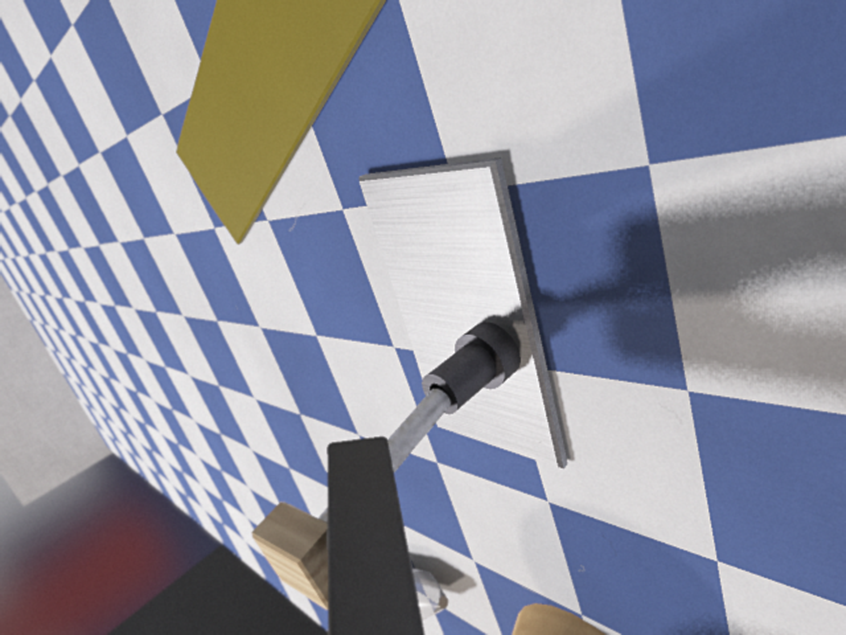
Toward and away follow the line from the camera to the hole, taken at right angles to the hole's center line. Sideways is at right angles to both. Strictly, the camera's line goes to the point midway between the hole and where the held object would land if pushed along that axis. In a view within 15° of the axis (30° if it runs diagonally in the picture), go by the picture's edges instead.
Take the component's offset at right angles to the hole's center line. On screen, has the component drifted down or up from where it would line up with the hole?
Down

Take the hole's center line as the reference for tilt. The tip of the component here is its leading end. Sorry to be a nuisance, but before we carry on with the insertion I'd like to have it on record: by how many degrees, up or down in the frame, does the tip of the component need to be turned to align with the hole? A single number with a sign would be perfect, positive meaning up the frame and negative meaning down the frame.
-8°
